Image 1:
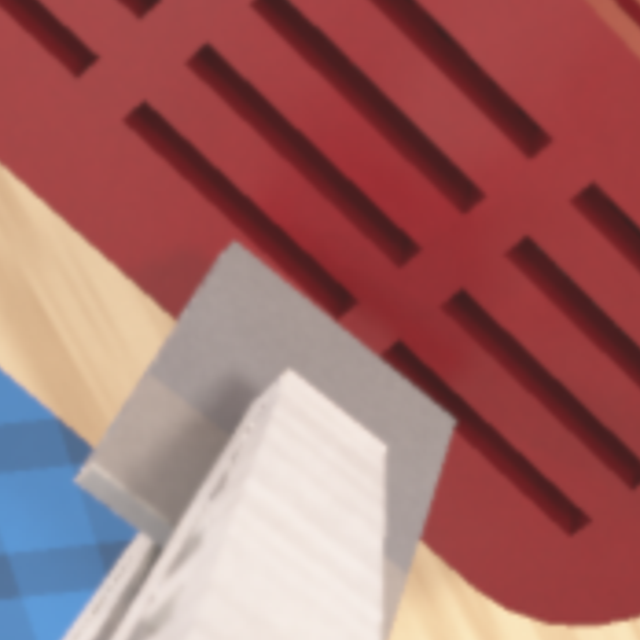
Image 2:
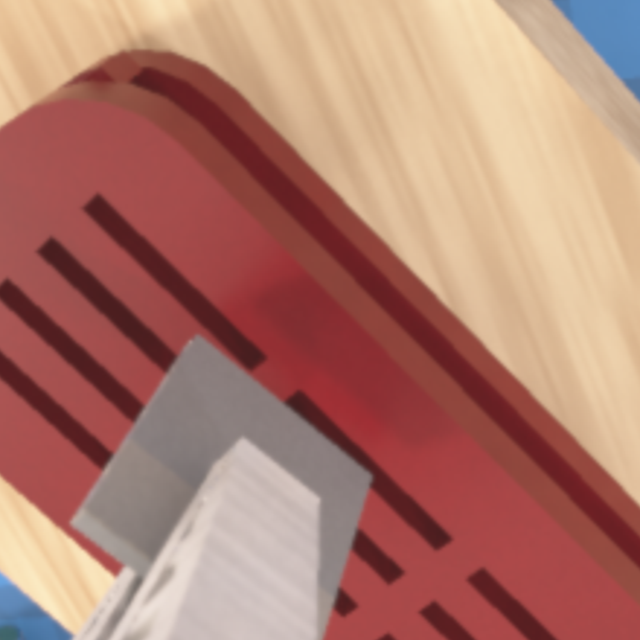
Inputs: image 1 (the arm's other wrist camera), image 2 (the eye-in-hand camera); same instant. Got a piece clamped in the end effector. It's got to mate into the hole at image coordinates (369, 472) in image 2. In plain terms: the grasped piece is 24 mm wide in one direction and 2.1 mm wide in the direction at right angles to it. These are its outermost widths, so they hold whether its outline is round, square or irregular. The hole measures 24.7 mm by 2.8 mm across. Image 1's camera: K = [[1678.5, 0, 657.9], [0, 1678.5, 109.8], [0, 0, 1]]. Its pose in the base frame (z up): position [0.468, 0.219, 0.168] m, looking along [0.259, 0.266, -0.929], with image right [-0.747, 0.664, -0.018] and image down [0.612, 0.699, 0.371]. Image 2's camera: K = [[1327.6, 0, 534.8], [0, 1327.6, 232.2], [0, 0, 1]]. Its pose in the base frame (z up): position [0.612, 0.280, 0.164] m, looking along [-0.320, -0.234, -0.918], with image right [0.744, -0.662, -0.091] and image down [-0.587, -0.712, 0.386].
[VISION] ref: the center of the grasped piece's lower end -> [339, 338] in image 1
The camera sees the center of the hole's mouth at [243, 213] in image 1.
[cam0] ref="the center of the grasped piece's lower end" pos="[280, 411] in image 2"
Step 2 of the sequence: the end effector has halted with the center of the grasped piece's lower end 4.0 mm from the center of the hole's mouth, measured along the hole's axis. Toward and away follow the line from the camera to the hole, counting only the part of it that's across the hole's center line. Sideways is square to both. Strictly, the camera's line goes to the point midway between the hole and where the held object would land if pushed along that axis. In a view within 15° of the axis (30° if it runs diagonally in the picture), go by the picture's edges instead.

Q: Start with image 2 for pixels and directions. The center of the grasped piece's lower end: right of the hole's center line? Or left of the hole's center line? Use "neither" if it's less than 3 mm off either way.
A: left

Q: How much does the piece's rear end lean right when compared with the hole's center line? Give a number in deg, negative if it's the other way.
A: 2

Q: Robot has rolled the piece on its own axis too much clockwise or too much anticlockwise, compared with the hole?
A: anticlockwise

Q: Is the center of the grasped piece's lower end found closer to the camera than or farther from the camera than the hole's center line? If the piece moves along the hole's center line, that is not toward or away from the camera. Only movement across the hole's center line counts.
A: closer

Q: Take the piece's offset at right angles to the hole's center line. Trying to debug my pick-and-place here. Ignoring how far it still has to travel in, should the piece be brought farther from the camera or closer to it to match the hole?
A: Farther

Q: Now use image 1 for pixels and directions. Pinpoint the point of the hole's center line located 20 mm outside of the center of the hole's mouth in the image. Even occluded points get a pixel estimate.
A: [175, 330]

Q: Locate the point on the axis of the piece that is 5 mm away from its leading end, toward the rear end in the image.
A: [325, 369]

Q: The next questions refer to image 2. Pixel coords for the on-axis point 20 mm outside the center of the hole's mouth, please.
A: [327, 586]

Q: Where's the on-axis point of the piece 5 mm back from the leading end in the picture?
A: [269, 436]

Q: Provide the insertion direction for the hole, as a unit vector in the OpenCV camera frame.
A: [0.09, -0.39, 0.92]

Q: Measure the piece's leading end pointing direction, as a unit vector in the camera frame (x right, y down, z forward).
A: [0.05, -0.38, 0.92]

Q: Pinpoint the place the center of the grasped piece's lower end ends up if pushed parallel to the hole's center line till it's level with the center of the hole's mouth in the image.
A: [290, 392]

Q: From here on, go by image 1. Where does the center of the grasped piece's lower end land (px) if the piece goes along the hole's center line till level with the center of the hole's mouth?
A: [348, 315]
